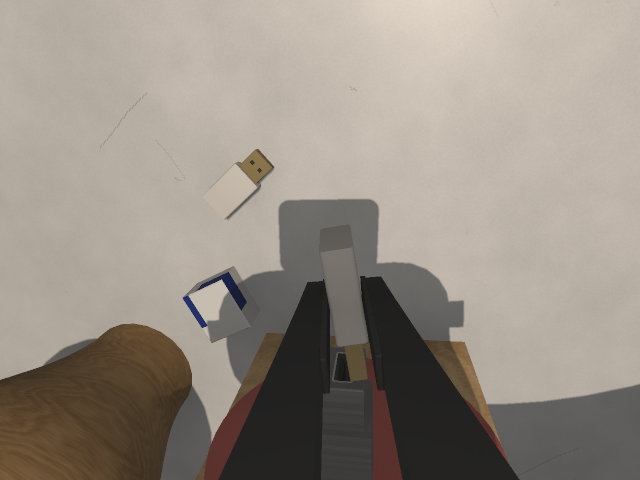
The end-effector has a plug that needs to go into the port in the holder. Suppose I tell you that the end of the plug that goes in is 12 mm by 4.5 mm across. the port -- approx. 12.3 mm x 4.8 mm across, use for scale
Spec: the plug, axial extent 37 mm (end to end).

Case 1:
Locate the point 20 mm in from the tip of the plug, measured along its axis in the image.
(346, 300)
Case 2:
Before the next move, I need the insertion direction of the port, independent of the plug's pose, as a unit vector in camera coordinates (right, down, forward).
[0.04, 0.95, 0.31]
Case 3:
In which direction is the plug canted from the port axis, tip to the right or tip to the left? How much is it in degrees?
8° right
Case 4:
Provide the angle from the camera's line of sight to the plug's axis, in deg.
52
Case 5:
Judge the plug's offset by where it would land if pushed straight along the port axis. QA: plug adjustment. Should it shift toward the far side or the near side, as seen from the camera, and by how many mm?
Far side, 2.6 mm
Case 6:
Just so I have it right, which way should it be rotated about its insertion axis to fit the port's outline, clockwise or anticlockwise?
Clockwise
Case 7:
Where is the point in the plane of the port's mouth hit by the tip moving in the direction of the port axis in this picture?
(357, 372)
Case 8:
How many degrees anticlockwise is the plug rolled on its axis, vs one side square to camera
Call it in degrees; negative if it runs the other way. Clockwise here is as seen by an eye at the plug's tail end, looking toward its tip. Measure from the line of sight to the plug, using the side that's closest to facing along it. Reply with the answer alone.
-2
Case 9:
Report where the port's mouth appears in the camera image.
(344, 366)
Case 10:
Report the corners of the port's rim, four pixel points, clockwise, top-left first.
(338, 353), (354, 353), (351, 381), (333, 380)
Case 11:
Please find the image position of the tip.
(357, 365)
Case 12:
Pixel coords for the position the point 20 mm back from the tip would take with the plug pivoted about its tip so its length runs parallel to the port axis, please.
(356, 299)
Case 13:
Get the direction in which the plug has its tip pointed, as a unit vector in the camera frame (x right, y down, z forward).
[0.18, 0.93, 0.32]
